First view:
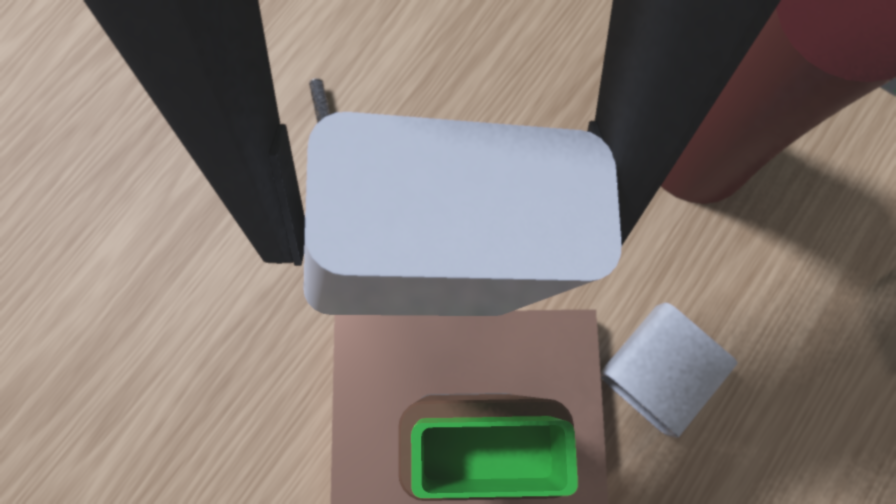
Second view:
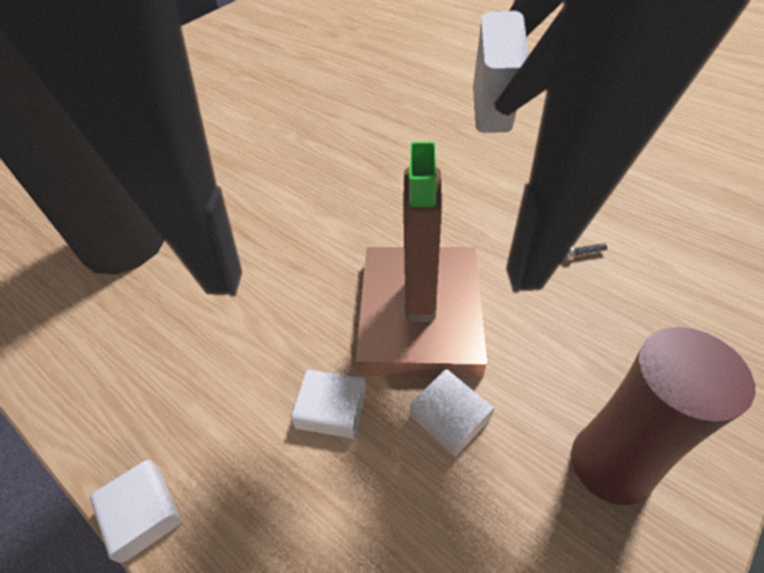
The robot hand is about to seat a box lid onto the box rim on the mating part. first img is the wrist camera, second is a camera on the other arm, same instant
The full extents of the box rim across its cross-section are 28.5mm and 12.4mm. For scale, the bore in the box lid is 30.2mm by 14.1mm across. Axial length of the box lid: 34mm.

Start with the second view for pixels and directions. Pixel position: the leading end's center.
[492, 106]
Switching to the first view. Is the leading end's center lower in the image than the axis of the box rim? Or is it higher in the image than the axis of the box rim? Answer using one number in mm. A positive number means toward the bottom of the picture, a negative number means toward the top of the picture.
-30.8
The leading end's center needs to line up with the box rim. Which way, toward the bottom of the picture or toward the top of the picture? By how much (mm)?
30.8 mm down
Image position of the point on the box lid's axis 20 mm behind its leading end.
[441, 230]
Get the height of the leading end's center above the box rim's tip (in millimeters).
19.1
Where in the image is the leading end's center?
[413, 261]
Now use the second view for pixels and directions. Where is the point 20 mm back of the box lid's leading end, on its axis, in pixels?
[499, 68]
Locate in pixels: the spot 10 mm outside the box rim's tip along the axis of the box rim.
[423, 141]
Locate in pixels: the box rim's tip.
[422, 159]
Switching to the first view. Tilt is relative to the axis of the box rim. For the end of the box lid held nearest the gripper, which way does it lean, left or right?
right
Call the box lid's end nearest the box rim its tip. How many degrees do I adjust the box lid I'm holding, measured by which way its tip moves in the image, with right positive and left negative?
12°
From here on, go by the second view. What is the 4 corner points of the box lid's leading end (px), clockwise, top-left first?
[472, 80], [508, 80], [513, 133], [475, 133]
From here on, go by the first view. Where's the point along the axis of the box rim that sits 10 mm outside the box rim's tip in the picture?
[499, 465]
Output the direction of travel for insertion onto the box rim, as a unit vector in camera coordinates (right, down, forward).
[-0.01, 0.20, 0.98]
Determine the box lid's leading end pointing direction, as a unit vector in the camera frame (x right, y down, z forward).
[-0.22, 0.20, 0.95]
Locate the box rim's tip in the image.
[493, 458]
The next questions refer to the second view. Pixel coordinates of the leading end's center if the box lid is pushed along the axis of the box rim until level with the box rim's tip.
[487, 142]
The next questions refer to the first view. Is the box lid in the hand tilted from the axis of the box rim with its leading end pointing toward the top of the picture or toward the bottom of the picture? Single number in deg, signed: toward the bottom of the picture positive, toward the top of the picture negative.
0
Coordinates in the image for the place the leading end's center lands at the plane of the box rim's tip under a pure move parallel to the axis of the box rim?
[418, 281]
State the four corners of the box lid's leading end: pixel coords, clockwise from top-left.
[306, 204], [513, 214], [517, 316], [302, 314]
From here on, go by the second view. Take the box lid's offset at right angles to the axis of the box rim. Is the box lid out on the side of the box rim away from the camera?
Yes
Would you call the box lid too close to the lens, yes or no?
No
